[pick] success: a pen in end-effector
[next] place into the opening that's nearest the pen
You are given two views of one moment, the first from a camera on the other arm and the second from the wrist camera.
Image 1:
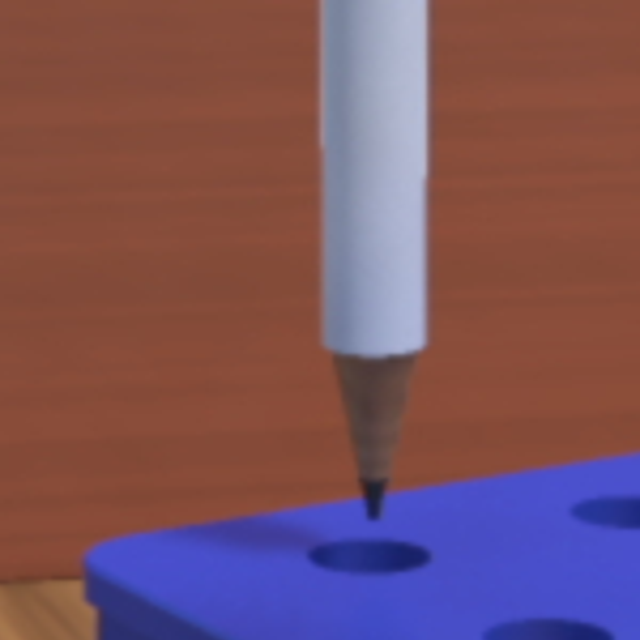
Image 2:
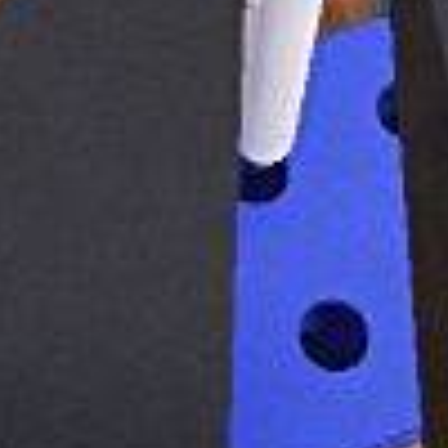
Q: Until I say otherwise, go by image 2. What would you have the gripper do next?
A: It's lined up and straight, so slide it straight in.
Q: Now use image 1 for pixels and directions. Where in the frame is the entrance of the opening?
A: (369, 556)
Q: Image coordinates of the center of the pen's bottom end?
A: (373, 518)
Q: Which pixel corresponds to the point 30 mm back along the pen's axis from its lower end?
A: (373, 133)
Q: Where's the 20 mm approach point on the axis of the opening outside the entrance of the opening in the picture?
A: (370, 304)
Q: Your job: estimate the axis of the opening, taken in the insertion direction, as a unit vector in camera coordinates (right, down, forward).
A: [-0.01, 0.92, 0.39]
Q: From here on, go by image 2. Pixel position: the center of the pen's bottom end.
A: (258, 168)
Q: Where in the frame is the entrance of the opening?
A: (256, 172)
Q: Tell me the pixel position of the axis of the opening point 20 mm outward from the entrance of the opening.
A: (264, 123)
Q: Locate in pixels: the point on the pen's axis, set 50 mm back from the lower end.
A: (280, 26)
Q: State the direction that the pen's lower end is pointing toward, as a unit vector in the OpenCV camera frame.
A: [0.04, 0.50, 0.86]
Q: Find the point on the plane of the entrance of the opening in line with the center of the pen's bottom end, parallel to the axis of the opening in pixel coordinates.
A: (257, 175)
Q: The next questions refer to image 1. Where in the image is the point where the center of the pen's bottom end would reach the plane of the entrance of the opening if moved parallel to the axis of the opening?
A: (373, 558)
